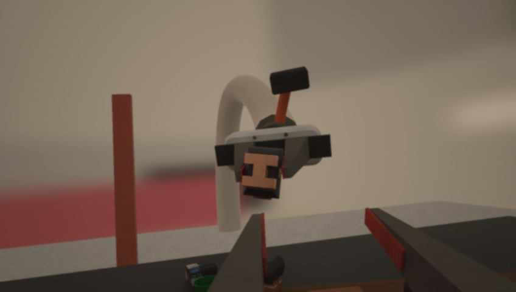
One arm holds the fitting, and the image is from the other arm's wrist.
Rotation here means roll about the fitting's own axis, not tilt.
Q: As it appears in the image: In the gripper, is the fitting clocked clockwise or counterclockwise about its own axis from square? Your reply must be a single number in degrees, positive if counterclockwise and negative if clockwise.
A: -10
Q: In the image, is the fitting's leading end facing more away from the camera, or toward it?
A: Toward
